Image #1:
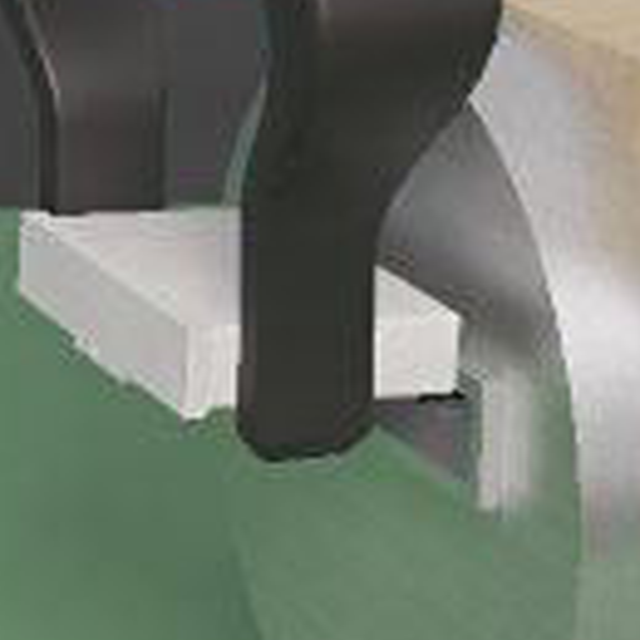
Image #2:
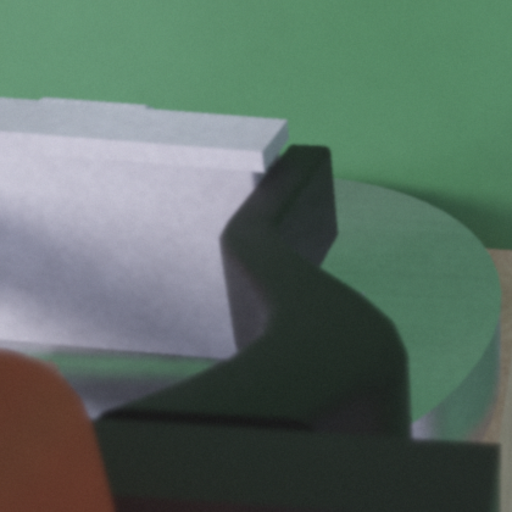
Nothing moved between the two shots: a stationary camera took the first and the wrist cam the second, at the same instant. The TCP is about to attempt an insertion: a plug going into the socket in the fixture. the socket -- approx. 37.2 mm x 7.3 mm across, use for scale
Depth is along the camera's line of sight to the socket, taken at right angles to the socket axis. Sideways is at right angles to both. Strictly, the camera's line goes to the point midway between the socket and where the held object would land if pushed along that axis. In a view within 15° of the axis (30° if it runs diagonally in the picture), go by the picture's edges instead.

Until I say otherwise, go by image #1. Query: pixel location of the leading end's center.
(365, 295)

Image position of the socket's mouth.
(369, 379)

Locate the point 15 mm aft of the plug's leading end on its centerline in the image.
(201, 304)

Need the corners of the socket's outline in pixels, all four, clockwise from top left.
(277, 282), (471, 399), (469, 484), (275, 361)

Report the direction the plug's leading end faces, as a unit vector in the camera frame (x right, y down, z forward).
[0.93, -0.01, 0.37]

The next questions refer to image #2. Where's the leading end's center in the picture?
(116, 330)

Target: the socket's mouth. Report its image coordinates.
(177, 303)

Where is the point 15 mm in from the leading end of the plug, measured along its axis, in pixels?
(90, 206)

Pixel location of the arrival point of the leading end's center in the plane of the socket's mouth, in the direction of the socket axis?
(120, 345)

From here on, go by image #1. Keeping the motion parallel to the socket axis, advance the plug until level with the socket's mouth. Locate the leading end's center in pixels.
(384, 293)

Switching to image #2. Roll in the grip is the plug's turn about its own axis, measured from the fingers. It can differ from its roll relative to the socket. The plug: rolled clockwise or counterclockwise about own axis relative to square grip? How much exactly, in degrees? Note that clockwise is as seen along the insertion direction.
0°

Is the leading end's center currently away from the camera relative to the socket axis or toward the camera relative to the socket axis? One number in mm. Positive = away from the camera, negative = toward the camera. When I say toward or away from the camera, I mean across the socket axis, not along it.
-5.8

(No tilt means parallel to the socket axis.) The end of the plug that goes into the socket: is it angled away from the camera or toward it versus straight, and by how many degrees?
Away from the camera, 3°

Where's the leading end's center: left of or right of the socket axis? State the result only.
Left

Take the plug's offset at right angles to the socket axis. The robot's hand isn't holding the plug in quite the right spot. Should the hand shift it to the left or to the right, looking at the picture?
It should shift it to the right.

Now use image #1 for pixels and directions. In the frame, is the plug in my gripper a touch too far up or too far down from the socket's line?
up
